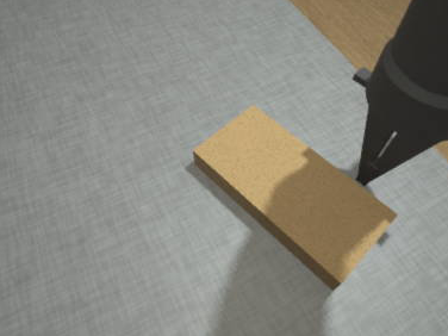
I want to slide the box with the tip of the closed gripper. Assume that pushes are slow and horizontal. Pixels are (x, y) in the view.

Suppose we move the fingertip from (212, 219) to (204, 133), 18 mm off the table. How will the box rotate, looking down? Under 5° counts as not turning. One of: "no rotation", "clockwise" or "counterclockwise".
clockwise
